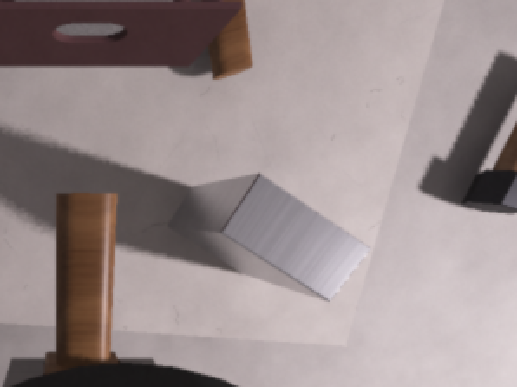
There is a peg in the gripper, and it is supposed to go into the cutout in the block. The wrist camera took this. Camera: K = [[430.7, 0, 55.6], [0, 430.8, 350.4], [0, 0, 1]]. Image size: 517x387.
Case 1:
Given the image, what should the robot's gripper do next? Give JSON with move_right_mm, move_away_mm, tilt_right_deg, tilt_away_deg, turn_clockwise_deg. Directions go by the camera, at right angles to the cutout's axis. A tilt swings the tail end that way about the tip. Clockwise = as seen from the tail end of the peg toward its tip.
{"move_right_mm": 0.0, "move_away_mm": -0.1, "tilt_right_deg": 0, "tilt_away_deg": 0, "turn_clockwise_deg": 0}

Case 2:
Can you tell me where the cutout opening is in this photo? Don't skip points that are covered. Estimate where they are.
(89, 33)

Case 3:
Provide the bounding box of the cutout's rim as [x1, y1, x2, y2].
[55, 24, 124, 42]

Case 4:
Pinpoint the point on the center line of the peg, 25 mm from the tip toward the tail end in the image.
(84, 276)

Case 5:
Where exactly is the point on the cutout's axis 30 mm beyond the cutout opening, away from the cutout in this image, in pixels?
(87, 152)

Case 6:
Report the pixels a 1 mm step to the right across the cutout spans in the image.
3.6

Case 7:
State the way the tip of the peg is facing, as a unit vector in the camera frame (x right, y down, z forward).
[0.00, -0.95, -0.30]

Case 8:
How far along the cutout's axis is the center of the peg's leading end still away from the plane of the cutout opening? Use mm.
41.5 mm

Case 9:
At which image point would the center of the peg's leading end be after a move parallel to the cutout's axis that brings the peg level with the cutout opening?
(89, 34)

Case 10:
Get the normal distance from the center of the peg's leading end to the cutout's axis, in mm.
0.1
